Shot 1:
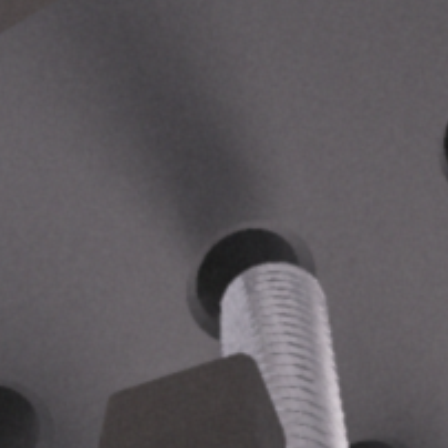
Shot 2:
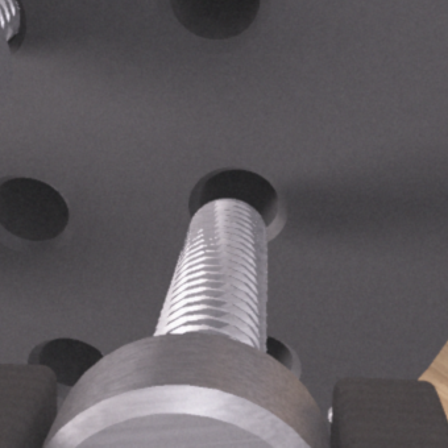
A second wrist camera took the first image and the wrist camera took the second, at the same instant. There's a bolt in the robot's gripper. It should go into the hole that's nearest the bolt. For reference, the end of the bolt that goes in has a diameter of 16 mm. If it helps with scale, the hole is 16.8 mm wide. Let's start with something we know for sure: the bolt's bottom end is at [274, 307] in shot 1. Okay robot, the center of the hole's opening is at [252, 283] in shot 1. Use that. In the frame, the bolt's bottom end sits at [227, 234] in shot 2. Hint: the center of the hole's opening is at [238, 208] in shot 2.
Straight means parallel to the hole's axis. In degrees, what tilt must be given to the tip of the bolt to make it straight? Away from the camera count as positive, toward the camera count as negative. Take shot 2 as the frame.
-16°

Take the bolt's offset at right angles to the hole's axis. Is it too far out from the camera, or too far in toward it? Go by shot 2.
Too far out from the camera, 1.0 mm.

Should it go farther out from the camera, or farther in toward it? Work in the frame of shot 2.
Farther in toward the camera, 1.0 mm.
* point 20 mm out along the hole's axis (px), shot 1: [291, 339]
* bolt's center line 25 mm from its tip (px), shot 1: [278, 399]
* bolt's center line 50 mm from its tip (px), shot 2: [201, 397]
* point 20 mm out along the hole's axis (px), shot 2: [227, 276]
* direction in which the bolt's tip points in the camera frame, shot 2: [0.01, -0.16, 0.99]
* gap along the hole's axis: 7.4 mm
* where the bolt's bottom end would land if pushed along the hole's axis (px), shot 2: [231, 211]
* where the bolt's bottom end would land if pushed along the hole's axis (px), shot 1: [260, 288]
